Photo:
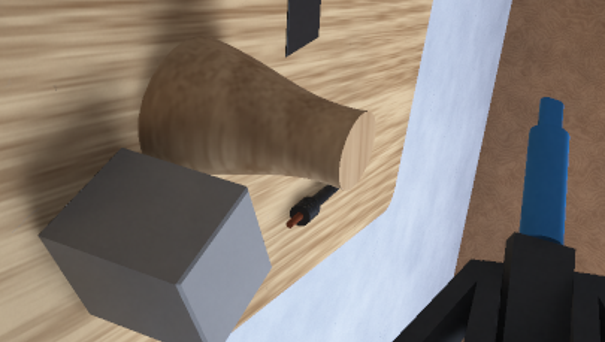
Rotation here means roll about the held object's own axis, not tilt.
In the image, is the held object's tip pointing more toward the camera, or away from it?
Away
